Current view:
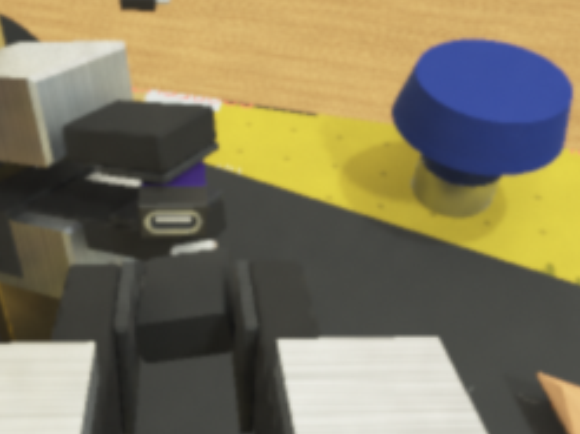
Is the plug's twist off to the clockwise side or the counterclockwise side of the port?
counterclockwise
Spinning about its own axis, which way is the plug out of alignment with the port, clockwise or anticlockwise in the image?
It's out anticlockwise.
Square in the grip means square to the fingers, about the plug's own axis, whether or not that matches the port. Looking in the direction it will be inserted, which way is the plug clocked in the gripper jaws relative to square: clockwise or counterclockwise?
Counterclockwise
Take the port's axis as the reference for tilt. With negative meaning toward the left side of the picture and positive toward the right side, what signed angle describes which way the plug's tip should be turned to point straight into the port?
-5°
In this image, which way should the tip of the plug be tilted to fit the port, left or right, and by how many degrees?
Left, 5 degrees
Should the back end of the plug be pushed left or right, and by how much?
Right, 5°
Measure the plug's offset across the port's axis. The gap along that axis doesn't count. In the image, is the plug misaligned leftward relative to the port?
No
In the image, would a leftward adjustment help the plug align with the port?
Yes
